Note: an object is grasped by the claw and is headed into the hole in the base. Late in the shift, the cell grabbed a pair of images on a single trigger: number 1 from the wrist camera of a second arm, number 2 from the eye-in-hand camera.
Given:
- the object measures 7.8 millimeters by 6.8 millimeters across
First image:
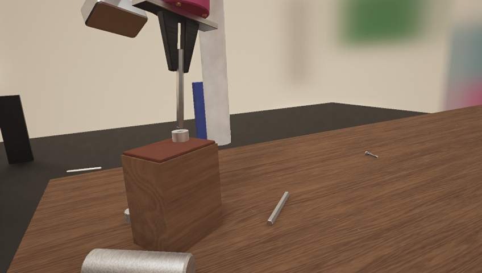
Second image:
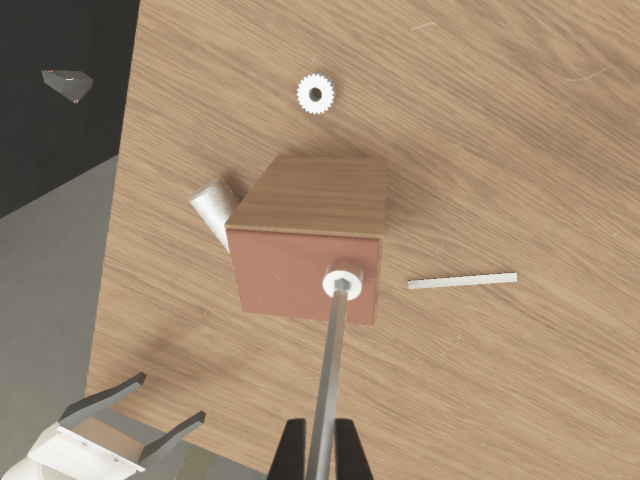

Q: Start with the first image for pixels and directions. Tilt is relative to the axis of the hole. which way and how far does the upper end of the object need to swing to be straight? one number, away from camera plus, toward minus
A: +3°
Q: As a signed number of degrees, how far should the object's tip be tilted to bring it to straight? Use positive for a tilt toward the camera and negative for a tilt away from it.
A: +3°
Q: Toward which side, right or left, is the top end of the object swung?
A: right
